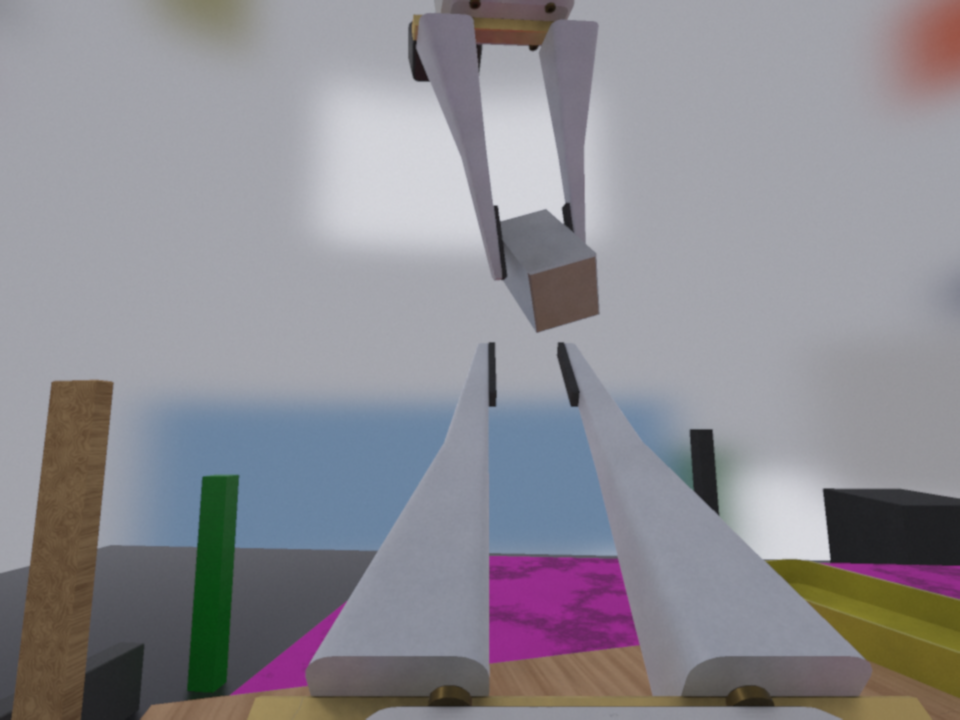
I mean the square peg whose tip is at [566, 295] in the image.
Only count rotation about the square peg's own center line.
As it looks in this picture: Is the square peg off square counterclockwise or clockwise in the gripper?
counterclockwise
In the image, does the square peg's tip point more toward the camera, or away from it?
toward
